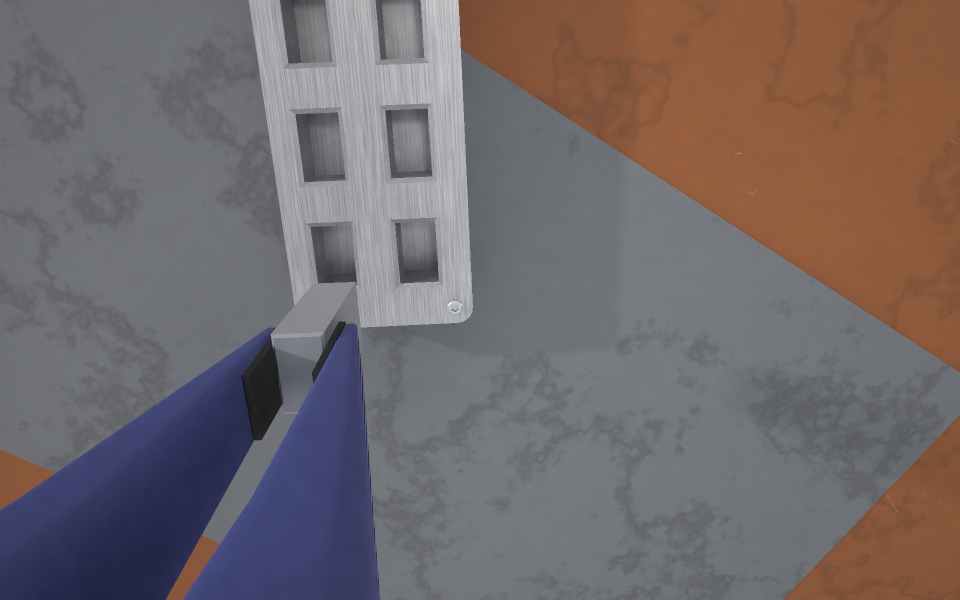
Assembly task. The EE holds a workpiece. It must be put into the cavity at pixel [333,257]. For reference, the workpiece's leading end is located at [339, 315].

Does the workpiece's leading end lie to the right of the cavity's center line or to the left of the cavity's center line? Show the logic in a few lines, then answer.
Tip at [339, 315], cavity at [333, 257]
Gap along the axis ≈ 37.3 mm
Pushed straight in, it lands at [362, 271]
Its miss has a component of 28.2 px to the right
Scale that way ≈ 3.33 px/mm
Offset = 28.2 / 3.33 = 8.5 mm
Answer: right
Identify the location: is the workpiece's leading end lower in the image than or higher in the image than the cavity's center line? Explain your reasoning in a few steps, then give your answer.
Tip at [339, 315], cavity at [333, 257]
Gap along the axis ≈ 37.3 mm
Pushed straight in, it lands at [362, 271]
Its miss has a component of 14.3 px toward the bottom of the picture
Scale that way ≈ 3.2 px/mm
Offset = 14.3 / 3.2 = 4.5 mm
Answer: lower
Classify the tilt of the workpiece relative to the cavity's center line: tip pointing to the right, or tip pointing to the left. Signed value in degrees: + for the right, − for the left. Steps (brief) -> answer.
Tip at [339, 315]
30 mm back along its center line: [306, 368]
If it were straight, that would be at [310, 368]
The difference has a component of 3.7 px to the left
At about 5.07 px/mm, that's 3.7 / 5.07 = 0.7 mm
Its tail end leans asin(0.7 / 30) = 1° that way, so its tip points to the right
Answer: +1
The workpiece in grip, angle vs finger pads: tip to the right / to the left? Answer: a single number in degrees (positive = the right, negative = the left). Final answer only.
+1
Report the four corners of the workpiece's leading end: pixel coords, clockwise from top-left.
[316, 285], [353, 283], [360, 344], [324, 346]
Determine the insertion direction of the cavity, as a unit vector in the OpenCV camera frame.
[-0.03, -0.33, 0.94]
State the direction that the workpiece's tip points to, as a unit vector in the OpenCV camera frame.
[0.00, -0.33, 0.94]
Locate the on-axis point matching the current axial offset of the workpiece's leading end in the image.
[302, 298]
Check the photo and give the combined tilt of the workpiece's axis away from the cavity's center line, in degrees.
1°
